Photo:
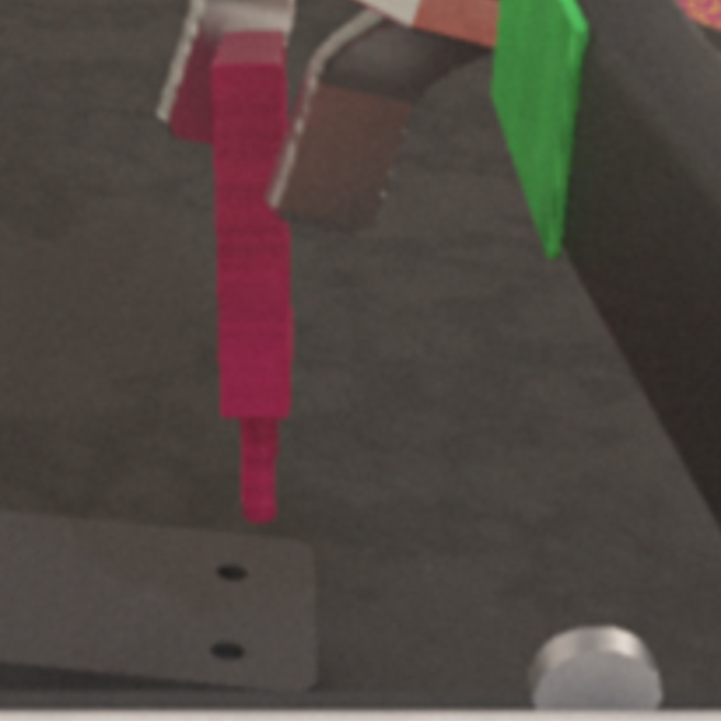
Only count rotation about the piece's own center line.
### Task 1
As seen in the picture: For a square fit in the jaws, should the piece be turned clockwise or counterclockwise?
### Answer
Counterclockwise

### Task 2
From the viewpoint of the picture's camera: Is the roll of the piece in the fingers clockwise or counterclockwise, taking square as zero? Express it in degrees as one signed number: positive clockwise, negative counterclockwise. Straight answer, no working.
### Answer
27

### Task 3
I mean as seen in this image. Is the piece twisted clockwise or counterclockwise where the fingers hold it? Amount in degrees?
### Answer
Clockwise, 27°

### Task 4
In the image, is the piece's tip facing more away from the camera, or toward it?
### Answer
Away
